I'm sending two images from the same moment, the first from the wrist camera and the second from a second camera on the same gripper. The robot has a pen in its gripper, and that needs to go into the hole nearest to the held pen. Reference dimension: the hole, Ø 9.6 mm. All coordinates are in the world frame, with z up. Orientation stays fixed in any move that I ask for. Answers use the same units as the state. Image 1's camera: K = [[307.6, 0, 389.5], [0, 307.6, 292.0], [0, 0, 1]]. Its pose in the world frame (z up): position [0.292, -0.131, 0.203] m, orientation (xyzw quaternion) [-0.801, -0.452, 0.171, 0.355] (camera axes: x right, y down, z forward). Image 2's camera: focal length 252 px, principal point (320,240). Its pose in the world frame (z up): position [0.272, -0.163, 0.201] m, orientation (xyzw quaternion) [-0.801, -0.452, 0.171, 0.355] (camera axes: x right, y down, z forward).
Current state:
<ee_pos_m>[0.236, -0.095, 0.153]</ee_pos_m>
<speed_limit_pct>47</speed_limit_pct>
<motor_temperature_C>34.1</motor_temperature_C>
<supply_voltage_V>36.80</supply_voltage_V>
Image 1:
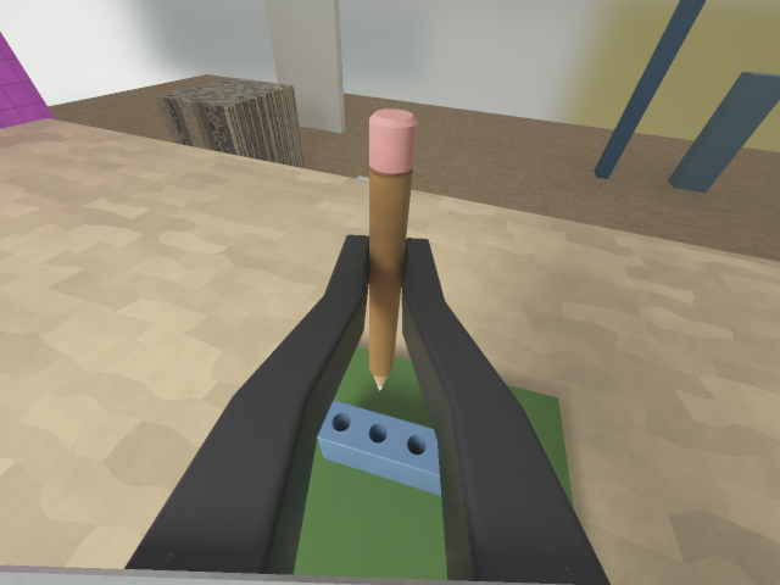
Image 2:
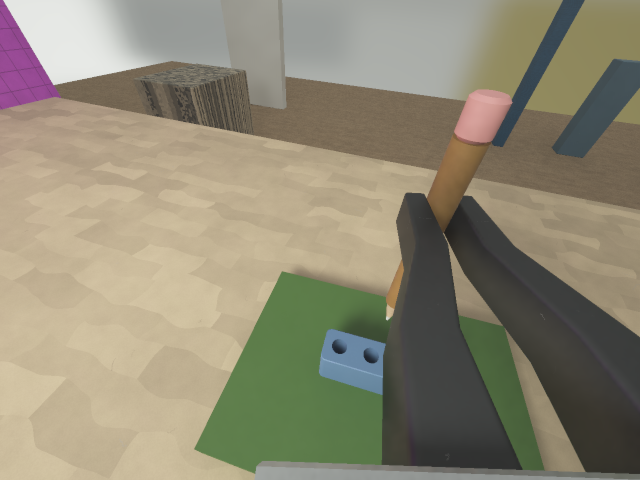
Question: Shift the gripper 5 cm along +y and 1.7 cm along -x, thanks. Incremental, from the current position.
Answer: [-0.017, 0.050, 0.000]
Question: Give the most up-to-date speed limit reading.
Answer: 47%
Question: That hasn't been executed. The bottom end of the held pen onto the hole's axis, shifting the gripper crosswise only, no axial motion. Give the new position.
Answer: [0.236, -0.095, 0.153]
